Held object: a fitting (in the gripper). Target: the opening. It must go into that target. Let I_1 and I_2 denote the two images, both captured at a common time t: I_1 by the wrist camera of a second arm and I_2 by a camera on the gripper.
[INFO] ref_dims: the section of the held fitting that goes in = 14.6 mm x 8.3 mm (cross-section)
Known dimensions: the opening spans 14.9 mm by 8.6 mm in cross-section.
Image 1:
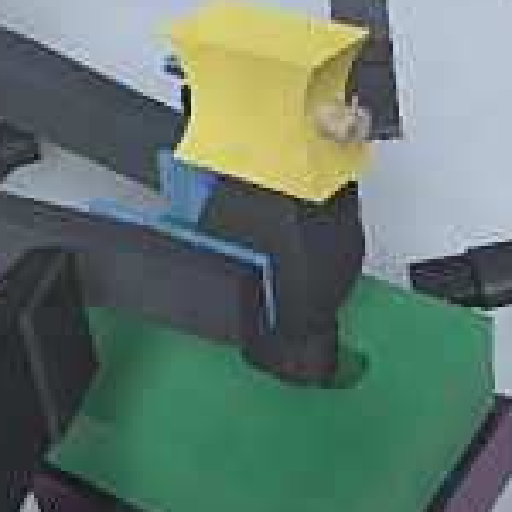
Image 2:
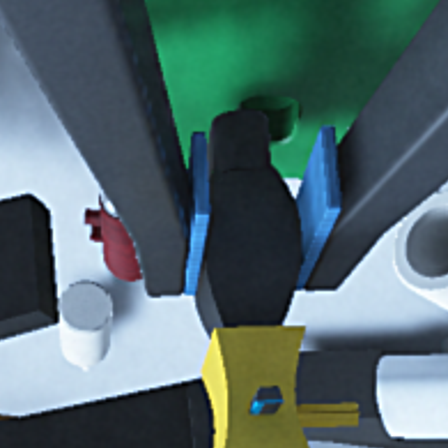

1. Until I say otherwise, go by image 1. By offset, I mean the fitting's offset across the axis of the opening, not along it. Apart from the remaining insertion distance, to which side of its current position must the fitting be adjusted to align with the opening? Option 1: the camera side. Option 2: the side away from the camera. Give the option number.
2

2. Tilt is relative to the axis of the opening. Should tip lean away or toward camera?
away

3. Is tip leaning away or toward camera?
toward

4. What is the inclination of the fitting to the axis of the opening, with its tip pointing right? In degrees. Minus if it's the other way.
-4

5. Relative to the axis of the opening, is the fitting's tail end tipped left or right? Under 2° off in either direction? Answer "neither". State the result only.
Right

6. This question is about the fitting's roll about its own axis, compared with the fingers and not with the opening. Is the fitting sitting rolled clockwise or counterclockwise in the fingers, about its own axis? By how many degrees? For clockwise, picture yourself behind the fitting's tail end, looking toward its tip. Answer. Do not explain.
1° clockwise
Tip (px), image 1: (290, 361)
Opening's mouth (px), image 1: (317, 358)
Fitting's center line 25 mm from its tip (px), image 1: (276, 212)
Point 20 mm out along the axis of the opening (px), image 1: (300, 253)
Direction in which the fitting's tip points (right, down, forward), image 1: [0.00, 0.83, 0.55]
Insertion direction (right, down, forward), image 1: [0.04, 0.77, 0.64]
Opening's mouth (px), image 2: (266, 121)
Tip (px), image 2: (236, 133)
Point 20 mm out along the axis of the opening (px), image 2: (258, 249)
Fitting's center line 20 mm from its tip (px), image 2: (243, 262)
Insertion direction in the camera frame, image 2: [0.10, -0.97, 0.21]
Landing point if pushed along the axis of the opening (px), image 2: (237, 115)
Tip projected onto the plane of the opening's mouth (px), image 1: (293, 375)
